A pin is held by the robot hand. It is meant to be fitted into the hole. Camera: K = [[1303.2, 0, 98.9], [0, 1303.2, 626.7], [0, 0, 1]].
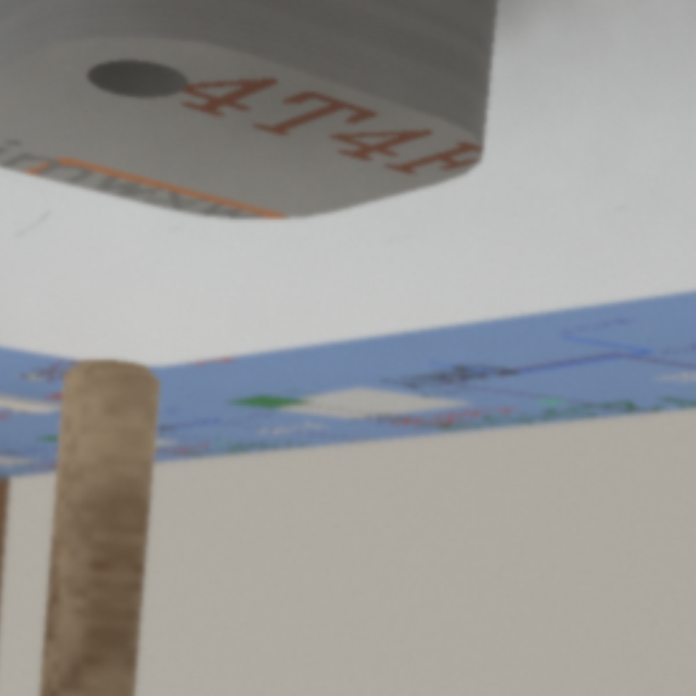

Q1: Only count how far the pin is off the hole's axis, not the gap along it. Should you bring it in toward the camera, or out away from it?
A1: Out away from it
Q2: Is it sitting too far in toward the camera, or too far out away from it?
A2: Too far in toward the camera
